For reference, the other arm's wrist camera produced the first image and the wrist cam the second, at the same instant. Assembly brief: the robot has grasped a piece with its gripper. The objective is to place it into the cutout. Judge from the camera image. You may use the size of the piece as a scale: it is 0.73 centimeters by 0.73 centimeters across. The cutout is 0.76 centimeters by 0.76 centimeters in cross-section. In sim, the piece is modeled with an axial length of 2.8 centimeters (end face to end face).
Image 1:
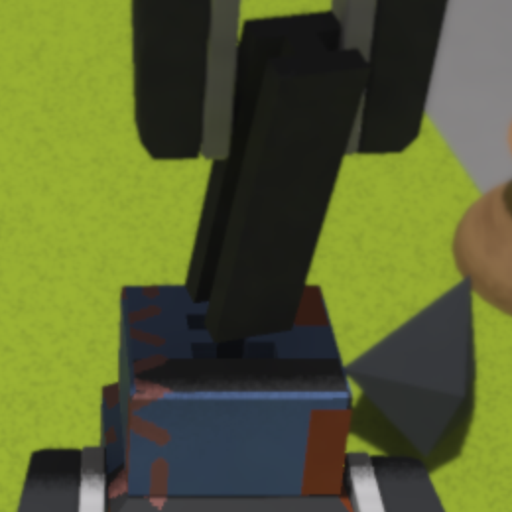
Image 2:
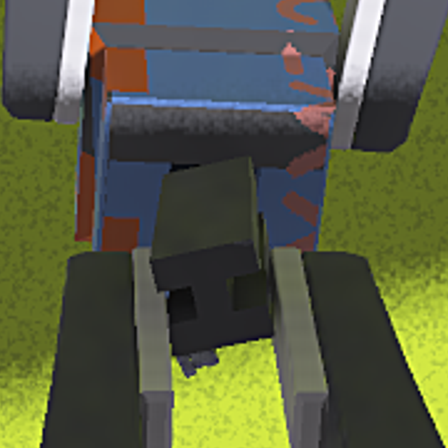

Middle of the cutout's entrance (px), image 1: (231, 335)
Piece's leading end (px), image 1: (237, 307)
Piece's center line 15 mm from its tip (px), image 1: (272, 174)
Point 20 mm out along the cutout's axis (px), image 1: (248, 129)
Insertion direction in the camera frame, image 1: [0.01, 0.81, 0.59]
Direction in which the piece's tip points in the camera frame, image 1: [-0.09, 0.64, 0.76]
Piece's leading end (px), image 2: (216, 206)
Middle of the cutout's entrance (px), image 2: (211, 205)
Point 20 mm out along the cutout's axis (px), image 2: (226, 325)
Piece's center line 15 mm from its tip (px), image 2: (214, 252)
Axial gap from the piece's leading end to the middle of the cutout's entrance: 4 mm
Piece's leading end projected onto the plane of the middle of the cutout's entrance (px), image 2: (213, 184)
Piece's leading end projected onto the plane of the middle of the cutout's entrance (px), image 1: (234, 347)

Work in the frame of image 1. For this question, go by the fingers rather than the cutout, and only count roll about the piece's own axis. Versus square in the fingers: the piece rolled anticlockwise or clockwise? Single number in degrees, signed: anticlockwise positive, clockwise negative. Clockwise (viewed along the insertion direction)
14

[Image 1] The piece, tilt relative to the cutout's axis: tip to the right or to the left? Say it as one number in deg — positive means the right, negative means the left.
-7

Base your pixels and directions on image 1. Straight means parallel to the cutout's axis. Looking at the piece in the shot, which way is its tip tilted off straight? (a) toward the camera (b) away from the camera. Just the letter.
b

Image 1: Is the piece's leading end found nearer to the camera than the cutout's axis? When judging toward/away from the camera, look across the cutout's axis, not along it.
Yes

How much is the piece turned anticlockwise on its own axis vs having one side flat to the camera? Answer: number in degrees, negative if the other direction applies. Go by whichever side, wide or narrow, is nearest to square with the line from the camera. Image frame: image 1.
32

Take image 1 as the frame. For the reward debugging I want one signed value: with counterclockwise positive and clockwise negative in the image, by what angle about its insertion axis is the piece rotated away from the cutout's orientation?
17°

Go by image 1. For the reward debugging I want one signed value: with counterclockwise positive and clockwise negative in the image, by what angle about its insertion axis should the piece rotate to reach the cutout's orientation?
-17°
